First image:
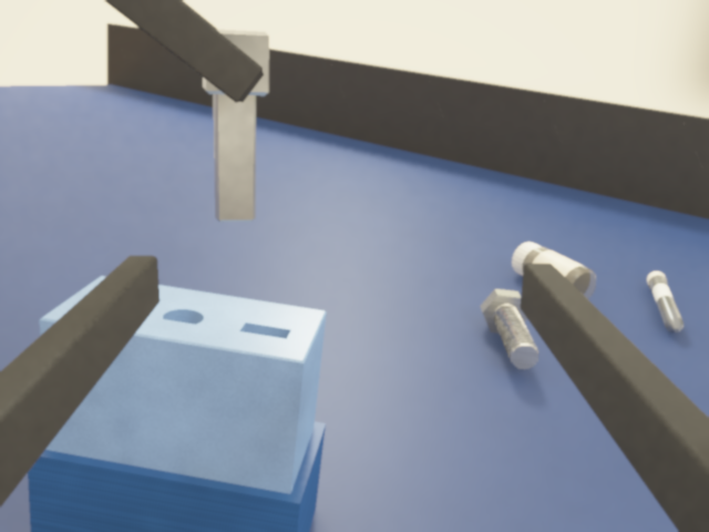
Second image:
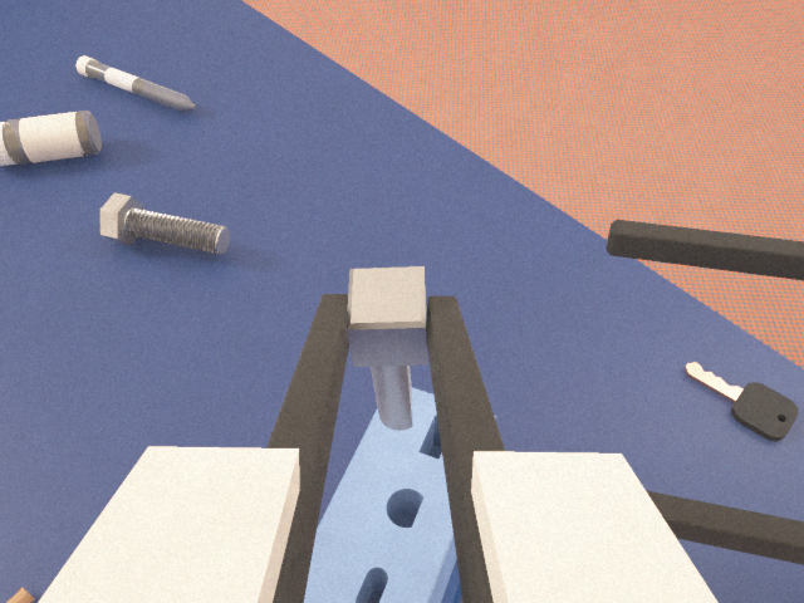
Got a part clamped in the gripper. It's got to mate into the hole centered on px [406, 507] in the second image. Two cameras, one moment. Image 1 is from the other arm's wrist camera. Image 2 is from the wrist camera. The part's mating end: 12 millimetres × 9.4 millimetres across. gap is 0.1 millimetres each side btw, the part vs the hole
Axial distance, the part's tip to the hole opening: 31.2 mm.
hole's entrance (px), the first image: (183, 317)
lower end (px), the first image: (235, 219)
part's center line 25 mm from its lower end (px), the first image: (234, 134)
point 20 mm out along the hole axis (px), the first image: (185, 255)
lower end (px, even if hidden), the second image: (400, 412)
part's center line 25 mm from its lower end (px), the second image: (394, 364)
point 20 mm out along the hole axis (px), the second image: (406, 477)
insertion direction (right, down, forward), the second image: [0.01, 0.65, 0.76]
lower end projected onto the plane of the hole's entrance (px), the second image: (401, 464)
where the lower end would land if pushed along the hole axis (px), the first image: (229, 314)
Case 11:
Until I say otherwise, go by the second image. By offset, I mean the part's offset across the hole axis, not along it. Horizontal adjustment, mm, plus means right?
2 mm
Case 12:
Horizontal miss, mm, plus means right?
-2 mm
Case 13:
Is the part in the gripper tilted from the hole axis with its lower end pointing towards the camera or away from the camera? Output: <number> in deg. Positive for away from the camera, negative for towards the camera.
3
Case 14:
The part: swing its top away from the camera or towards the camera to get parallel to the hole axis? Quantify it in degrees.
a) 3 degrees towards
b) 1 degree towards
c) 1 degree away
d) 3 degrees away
d
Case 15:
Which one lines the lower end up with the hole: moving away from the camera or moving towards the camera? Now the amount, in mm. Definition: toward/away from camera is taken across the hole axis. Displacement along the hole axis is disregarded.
14 mm towards
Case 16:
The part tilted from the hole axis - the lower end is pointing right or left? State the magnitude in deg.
3 degrees right
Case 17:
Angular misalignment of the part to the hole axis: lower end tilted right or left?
right
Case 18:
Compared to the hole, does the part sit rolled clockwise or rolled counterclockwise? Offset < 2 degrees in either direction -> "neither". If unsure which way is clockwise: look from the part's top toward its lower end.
counterclockwise
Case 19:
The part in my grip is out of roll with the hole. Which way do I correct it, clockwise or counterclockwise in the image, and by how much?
Clockwise, by 22°.
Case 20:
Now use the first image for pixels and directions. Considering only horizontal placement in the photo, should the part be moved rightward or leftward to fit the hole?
It should be moved leftward.
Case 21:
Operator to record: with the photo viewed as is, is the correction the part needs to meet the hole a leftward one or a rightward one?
Leftward
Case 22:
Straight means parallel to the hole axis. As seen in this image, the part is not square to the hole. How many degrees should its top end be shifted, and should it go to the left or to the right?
3 degrees, to the right
